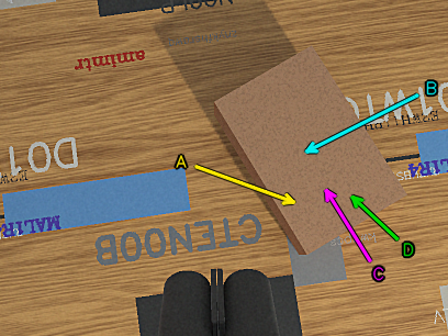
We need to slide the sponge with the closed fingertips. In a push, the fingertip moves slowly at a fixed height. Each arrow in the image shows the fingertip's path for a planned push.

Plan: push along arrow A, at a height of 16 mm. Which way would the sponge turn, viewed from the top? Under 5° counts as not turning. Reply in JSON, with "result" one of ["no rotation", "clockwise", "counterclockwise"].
{"result": "counterclockwise"}
